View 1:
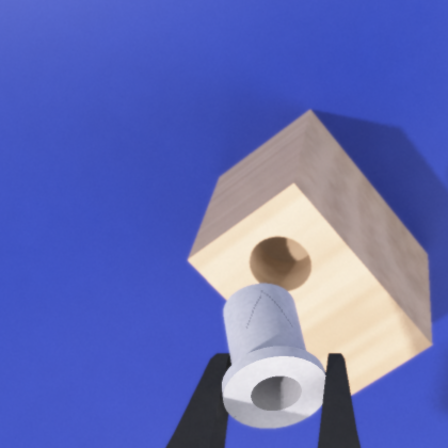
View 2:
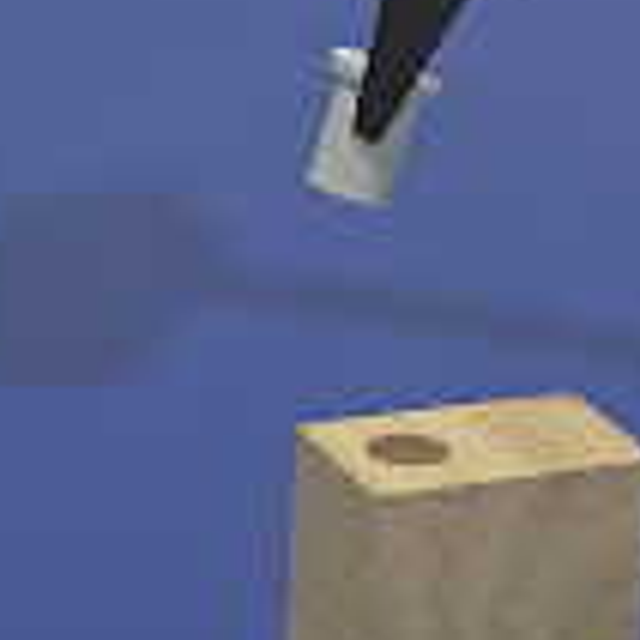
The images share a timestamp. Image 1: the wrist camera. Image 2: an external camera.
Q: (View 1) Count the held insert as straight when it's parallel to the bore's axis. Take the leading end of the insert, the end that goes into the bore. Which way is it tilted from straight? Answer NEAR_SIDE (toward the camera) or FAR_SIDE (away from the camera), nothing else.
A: NEAR_SIDE

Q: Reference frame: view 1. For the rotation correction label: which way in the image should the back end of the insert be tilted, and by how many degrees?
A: Left, 16°

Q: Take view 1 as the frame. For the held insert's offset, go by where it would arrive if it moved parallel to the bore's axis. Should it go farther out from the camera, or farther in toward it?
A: Farther out from the camera, 10.2 mm.
